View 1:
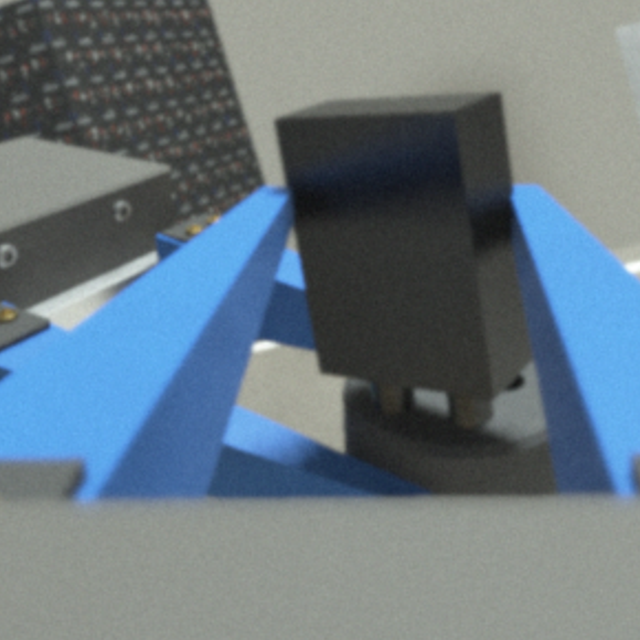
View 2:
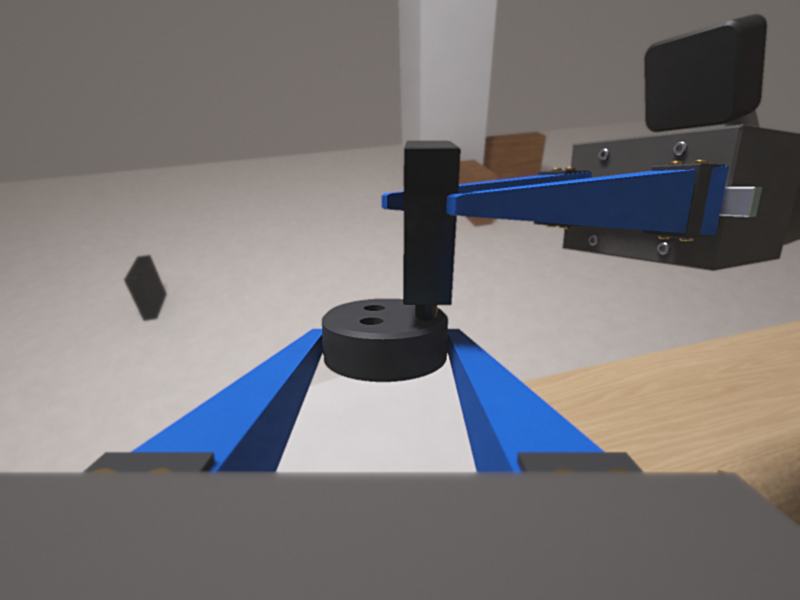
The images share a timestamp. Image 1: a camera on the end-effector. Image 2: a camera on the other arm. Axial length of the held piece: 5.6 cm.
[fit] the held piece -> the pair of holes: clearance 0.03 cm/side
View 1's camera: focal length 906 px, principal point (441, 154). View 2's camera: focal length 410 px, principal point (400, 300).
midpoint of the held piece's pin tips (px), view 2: (425, 306)
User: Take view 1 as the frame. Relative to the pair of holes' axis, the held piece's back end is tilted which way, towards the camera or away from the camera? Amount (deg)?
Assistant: 4.1° away
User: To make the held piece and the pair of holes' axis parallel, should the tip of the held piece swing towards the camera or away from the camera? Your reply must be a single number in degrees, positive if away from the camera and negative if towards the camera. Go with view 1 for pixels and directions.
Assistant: +4.1
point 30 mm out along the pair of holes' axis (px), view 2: (371, 229)
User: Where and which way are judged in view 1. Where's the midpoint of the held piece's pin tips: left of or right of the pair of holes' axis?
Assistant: left
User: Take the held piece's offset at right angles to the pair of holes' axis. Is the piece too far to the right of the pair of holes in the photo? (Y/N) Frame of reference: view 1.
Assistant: N
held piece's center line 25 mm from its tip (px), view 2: (427, 240)
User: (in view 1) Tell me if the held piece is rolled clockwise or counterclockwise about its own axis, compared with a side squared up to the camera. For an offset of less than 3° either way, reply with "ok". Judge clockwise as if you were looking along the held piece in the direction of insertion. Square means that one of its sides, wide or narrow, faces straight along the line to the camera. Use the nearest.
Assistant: clockwise
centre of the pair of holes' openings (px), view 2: (372, 314)
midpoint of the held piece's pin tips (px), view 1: (432, 412)
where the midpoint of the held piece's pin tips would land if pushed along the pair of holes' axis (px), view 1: (433, 422)
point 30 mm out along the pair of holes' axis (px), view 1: (467, 227)
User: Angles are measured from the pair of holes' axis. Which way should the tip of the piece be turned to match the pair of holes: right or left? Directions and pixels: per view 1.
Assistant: Left
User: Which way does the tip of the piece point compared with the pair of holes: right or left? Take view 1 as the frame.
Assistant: Right
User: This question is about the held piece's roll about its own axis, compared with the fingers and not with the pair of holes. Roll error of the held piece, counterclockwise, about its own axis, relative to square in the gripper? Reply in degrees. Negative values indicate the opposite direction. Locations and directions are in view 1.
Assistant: -31.4
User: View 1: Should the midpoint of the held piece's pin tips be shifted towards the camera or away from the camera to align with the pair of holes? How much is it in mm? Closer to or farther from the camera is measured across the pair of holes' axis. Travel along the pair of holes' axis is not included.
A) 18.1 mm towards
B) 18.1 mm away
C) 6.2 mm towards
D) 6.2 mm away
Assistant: B
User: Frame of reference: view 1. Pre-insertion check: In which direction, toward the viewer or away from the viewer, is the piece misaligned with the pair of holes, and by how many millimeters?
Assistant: Toward the viewer, 18.1 mm
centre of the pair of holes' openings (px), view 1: (466, 370)
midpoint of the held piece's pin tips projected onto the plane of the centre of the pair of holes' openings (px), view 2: (425, 311)
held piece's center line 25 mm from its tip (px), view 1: (412, 280)
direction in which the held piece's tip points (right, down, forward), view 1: [0.14, 0.97, 0.21]
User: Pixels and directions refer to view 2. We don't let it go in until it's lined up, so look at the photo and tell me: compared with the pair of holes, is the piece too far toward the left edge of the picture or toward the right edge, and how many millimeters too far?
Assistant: Toward the right edge, 19.0 mm
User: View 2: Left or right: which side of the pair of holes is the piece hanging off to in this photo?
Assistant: right
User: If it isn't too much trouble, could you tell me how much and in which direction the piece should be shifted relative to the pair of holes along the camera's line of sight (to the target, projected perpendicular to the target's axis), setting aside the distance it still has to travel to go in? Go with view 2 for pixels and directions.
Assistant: 2.8 mm toward the camera
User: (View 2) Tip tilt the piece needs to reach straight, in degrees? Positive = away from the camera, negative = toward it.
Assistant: -9.0°
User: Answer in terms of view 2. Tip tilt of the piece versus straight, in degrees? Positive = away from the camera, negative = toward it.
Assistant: +9.0°
